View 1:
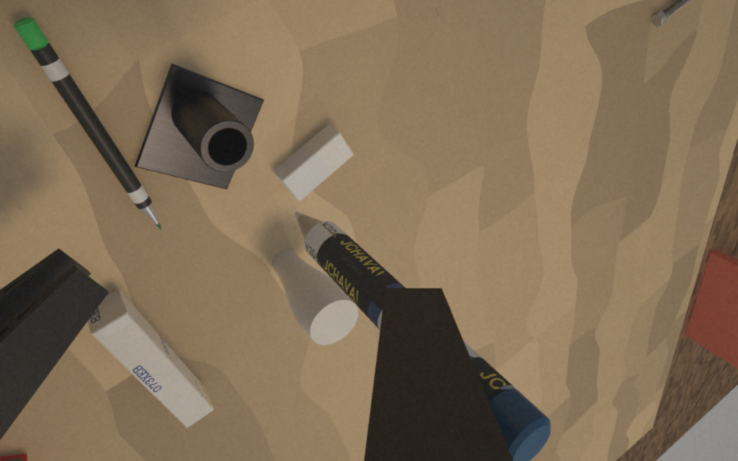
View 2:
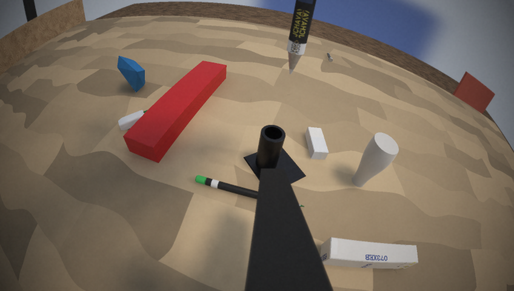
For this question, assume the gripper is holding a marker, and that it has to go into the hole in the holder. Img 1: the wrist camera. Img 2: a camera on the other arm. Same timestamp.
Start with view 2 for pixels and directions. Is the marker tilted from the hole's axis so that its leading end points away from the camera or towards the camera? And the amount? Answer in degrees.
towards, 1°
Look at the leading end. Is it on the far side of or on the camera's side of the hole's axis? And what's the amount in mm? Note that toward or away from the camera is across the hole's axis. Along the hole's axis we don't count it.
far side, 2 mm
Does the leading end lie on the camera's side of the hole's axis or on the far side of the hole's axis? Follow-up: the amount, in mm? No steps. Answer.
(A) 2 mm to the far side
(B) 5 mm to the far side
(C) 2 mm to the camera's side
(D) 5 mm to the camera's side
A
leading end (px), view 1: (296, 213)
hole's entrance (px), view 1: (227, 147)
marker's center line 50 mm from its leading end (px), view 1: (383, 299)
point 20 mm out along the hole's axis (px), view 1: (246, 166)
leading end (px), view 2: (290, 73)
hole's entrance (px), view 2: (273, 132)
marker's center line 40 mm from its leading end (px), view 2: (302, 19)
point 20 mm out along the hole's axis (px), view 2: (277, 114)
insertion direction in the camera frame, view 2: [-0.12, 0.66, 0.74]
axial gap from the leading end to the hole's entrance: 57 mm
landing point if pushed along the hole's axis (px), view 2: (276, 131)
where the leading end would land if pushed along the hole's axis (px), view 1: (234, 149)
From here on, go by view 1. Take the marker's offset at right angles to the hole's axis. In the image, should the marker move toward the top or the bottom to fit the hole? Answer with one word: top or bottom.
top
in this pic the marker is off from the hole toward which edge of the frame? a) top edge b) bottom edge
b
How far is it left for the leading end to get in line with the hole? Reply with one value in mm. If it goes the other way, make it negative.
3
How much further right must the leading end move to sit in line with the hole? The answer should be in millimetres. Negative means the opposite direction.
-3
